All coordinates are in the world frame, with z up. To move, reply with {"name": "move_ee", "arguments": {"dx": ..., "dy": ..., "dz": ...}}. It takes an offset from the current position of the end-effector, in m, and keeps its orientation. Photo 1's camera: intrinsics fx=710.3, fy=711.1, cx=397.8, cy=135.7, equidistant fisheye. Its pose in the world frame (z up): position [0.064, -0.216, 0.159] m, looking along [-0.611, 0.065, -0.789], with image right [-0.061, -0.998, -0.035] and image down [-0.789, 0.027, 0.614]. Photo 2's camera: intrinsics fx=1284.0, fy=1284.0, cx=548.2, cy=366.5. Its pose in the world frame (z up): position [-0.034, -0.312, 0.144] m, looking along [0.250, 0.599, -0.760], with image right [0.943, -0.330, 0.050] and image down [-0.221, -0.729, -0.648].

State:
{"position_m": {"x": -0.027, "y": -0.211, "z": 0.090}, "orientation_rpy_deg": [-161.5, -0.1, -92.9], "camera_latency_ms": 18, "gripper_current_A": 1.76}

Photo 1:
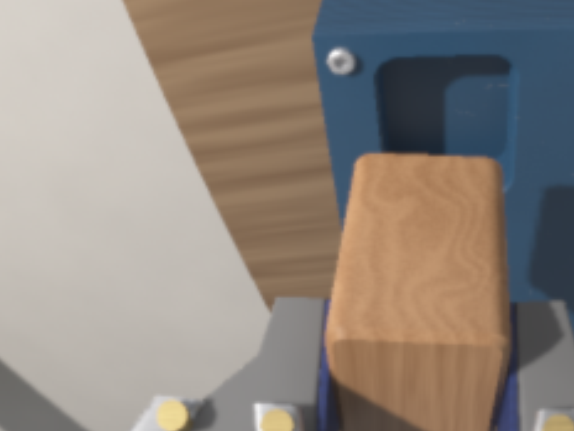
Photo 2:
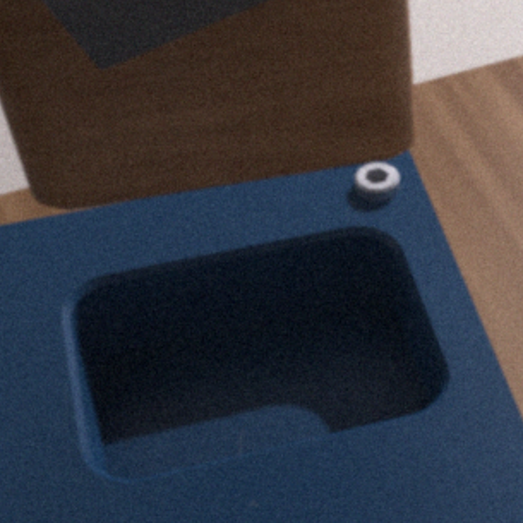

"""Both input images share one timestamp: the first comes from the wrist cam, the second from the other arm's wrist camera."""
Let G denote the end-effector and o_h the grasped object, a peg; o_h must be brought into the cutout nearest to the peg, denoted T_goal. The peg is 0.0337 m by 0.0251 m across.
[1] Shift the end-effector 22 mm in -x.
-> {"name": "move_ee", "arguments": {"dx": -0.022, "dy": 0.000, "dz": 0.000}}
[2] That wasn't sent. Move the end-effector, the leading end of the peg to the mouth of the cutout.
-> {"name": "move_ee", "arguments": {"dx": -0.001, "dy": -0.004, "dz": -0.028}}
